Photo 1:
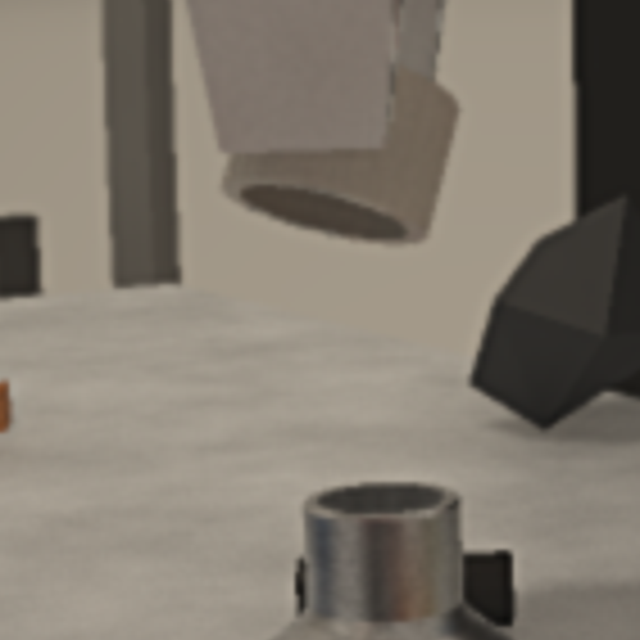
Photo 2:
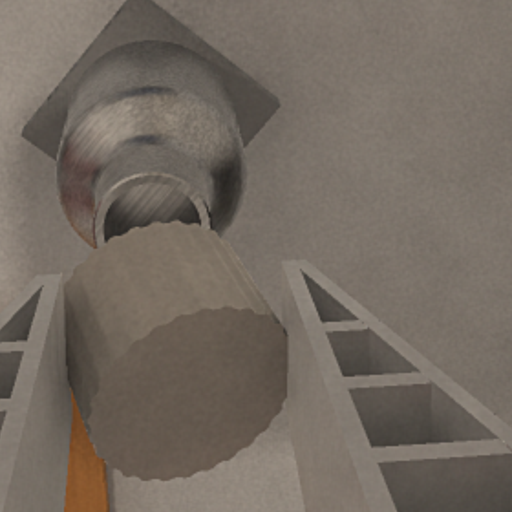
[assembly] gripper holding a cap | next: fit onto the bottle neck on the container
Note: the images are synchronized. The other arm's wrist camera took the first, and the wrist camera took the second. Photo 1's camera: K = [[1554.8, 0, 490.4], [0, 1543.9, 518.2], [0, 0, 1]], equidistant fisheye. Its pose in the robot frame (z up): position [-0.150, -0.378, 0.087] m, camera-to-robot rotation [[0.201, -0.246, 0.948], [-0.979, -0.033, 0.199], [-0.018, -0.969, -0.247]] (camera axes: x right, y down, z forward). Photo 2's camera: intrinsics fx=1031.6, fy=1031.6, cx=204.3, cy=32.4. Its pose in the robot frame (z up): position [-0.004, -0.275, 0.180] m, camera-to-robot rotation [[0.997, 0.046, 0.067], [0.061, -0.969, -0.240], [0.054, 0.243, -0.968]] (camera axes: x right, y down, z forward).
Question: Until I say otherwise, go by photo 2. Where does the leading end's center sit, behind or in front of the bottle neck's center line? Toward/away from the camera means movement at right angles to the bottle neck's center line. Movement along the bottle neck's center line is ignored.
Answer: in front

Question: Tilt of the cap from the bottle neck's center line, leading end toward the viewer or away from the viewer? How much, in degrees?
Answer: toward, 12°

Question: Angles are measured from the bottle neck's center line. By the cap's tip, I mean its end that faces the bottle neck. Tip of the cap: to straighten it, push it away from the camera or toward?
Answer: Away

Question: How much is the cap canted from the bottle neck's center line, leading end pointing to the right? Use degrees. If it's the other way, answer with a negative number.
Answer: -18

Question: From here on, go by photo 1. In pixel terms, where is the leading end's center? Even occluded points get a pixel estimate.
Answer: (323, 213)

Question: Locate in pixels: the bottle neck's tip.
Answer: (381, 498)

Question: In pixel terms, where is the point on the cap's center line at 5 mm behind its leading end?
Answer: (336, 166)

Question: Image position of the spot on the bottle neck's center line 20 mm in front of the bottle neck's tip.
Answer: (375, 306)

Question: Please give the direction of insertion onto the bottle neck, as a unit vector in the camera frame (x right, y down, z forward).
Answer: [0.02, 0.97, 0.25]

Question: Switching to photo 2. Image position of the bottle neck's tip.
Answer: (152, 229)

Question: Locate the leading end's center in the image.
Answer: (149, 304)

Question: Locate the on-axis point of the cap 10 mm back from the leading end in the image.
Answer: (181, 368)

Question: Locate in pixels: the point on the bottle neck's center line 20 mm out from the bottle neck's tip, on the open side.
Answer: (153, 301)

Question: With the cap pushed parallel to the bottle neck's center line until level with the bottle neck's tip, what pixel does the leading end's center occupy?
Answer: (149, 195)

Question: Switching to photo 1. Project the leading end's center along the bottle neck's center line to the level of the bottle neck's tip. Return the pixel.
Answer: (334, 498)
